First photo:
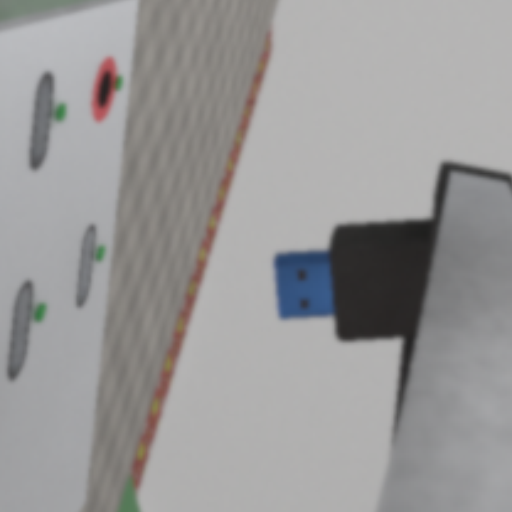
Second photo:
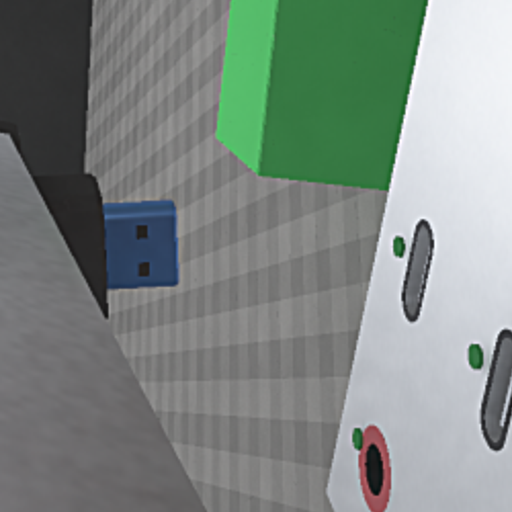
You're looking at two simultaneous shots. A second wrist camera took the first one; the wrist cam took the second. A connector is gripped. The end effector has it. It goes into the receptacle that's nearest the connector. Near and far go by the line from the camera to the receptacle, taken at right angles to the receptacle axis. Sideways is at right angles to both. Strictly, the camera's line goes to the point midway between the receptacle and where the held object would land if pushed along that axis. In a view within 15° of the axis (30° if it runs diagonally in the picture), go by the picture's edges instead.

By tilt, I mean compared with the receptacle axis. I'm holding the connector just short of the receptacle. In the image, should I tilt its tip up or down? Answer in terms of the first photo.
Up
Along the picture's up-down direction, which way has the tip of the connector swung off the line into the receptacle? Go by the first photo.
Downward
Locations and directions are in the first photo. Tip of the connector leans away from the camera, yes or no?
Yes
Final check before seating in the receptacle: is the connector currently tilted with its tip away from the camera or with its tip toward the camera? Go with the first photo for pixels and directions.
It is tilted with its tip 4° away from the camera.
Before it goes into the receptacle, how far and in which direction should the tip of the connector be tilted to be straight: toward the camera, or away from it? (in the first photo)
4° toward the camera
